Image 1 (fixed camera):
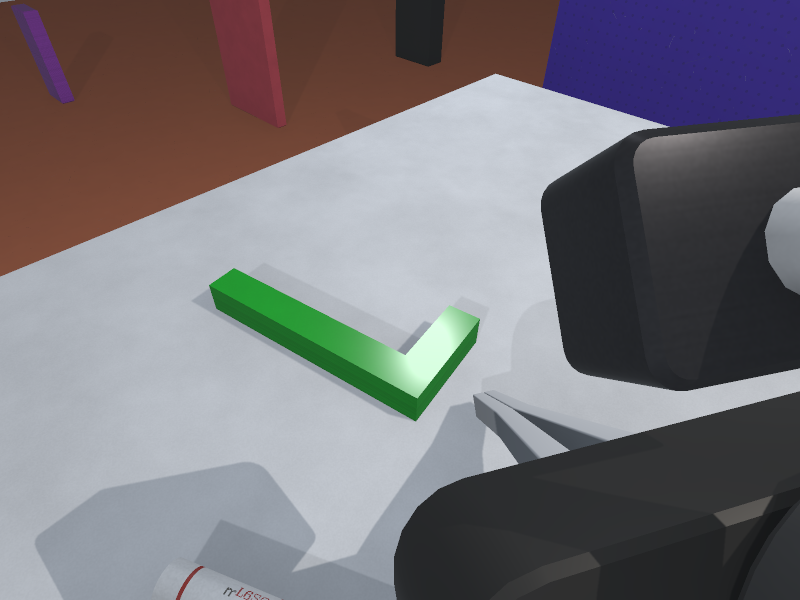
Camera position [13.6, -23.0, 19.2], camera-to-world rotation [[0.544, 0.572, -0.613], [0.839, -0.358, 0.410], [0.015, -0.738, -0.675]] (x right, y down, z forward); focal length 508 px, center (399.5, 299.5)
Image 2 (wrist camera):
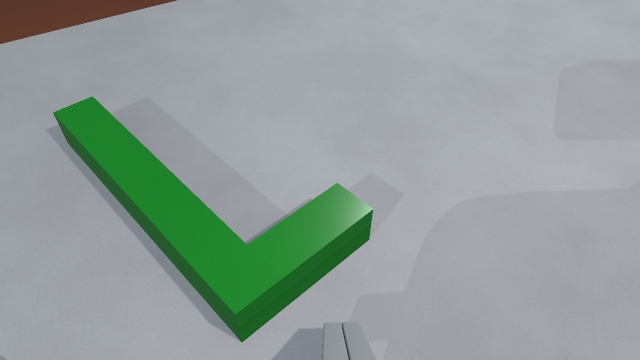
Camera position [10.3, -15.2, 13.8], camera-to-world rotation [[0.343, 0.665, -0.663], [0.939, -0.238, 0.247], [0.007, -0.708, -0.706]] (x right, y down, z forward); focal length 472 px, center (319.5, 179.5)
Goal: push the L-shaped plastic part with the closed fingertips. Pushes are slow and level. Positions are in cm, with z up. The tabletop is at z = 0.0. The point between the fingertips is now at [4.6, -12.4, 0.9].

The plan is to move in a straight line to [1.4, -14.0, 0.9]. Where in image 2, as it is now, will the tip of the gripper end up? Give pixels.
[259, 267]

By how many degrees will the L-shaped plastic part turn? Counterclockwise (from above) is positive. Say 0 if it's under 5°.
0
